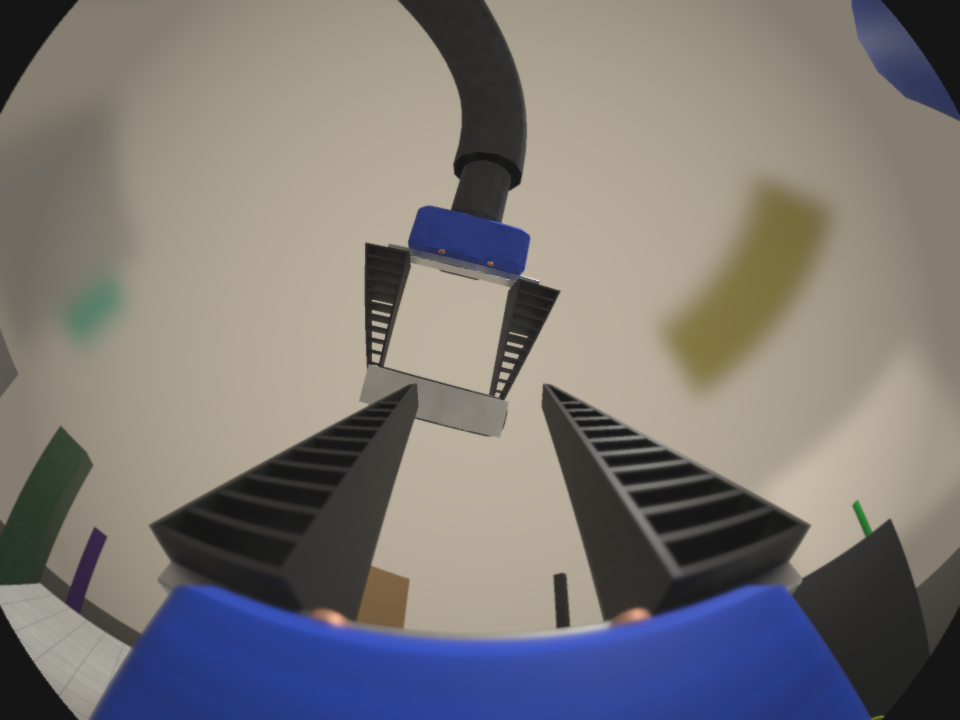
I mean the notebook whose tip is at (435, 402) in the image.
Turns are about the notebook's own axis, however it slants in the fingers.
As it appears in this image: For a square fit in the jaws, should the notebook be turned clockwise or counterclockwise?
counterclockwise
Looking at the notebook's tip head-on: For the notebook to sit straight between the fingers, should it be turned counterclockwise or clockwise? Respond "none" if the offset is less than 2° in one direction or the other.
counterclockwise
